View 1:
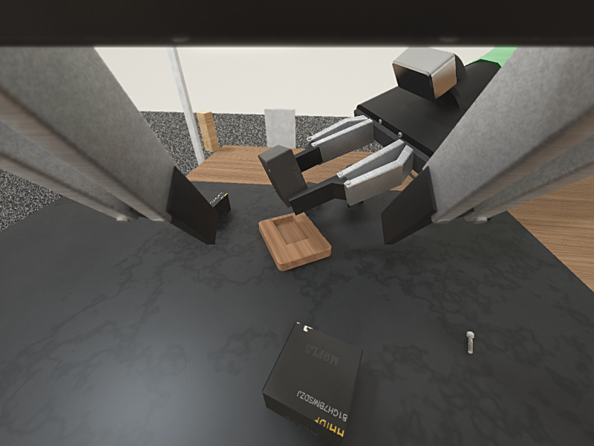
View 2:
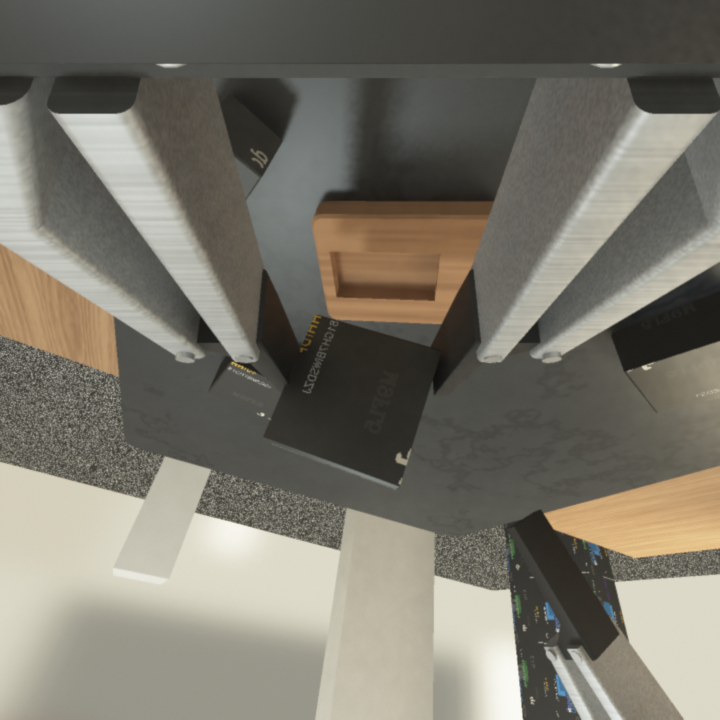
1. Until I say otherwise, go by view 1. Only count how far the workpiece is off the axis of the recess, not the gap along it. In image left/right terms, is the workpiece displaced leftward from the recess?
No
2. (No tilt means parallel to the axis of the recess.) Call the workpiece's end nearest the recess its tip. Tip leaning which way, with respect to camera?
Toward the camera.
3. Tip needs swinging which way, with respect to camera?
Away from the camera.
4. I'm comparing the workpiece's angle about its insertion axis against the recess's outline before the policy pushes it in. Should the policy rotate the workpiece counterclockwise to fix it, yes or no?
Yes.
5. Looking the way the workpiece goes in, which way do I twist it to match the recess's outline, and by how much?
Counterclockwise, 3°
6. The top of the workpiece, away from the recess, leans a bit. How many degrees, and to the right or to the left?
22° to the left
